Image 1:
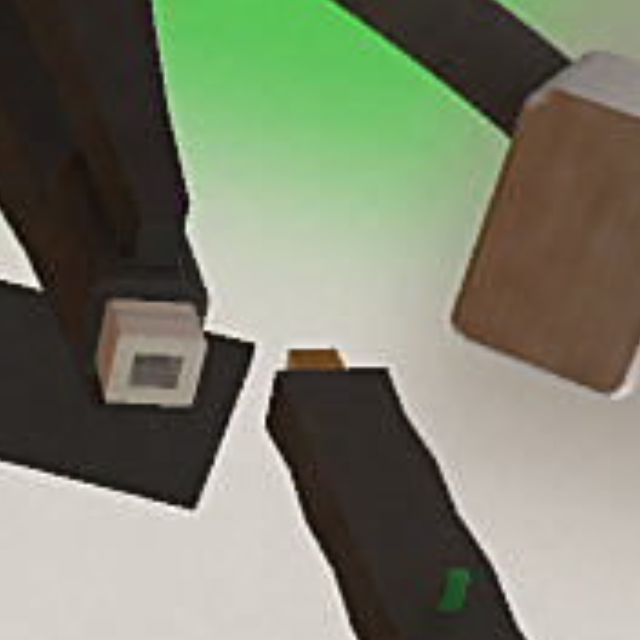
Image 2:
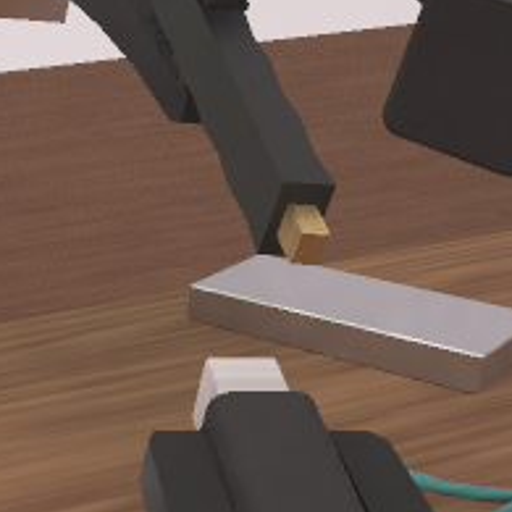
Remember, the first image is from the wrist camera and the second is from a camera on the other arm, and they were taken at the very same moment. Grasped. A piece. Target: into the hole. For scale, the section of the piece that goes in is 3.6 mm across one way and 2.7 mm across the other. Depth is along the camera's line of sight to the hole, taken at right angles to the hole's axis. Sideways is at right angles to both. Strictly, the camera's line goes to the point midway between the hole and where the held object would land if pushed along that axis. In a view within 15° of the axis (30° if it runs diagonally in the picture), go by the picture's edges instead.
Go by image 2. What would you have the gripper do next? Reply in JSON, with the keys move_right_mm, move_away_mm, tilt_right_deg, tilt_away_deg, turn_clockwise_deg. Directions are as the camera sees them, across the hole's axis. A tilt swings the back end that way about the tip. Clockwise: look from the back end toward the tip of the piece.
{"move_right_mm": -11.1, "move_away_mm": 3.2, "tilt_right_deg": -1, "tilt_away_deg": 2, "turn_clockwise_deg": 4}
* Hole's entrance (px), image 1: (155, 371)
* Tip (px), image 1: (308, 363)
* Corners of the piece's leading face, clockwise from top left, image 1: (287, 348), (335, 347), (328, 377), (281, 378)
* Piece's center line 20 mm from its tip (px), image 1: (385, 523)
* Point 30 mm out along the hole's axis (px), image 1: (228, 605)
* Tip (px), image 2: (309, 249)
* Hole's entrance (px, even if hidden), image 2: (233, 389)
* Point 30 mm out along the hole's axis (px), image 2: (163, 210)
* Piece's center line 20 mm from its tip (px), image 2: (255, 134)
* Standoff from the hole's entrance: 10 mm
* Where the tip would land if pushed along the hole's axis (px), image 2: (343, 315)
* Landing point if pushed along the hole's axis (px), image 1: (279, 293)
